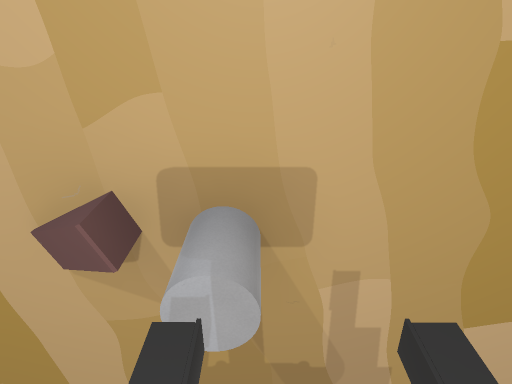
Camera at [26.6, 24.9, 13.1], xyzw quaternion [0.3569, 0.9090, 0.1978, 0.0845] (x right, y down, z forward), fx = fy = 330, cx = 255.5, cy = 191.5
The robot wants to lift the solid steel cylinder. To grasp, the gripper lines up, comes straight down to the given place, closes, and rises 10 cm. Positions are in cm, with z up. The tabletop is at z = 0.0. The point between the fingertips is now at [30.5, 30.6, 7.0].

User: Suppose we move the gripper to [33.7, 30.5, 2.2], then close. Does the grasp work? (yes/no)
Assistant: yes

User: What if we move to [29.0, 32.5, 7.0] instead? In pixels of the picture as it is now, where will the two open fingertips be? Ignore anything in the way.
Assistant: [295, 344] and [490, 344]

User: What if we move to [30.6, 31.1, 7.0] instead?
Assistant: [211, 346] and [405, 346]

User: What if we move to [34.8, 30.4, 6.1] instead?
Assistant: [108, 372] and [266, 373]

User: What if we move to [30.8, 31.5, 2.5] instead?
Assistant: [231, 256] and [360, 256]
